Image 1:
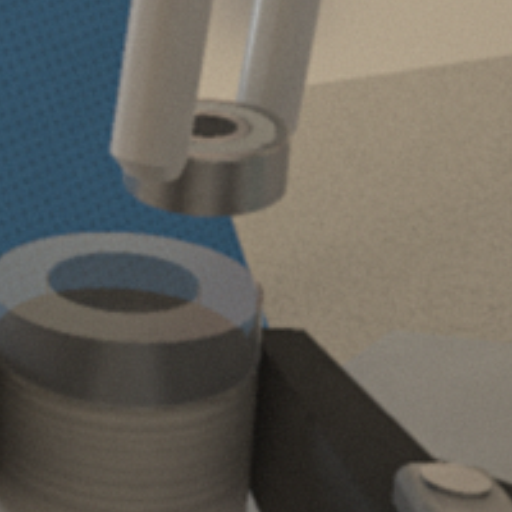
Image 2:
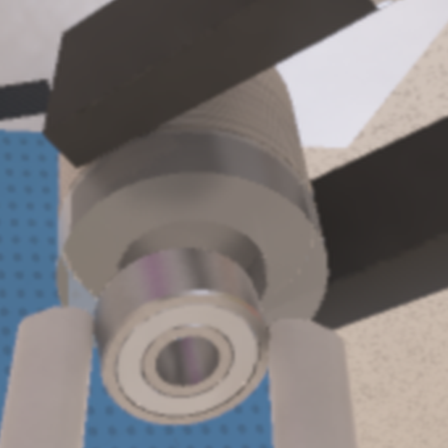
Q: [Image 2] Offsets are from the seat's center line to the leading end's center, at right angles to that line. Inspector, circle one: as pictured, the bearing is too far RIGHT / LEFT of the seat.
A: Left
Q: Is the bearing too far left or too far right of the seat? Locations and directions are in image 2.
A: left
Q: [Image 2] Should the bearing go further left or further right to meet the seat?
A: right
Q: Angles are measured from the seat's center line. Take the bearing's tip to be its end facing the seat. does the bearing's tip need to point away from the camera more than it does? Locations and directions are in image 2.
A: no
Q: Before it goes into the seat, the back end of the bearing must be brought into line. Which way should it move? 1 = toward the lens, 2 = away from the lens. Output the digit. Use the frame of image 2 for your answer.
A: 2
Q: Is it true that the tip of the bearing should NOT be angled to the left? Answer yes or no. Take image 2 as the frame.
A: yes
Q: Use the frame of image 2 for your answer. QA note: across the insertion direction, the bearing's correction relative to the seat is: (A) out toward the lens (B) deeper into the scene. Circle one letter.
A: B
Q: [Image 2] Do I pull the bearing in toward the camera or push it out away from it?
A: Push it out away from the camera, 7.6 mm.
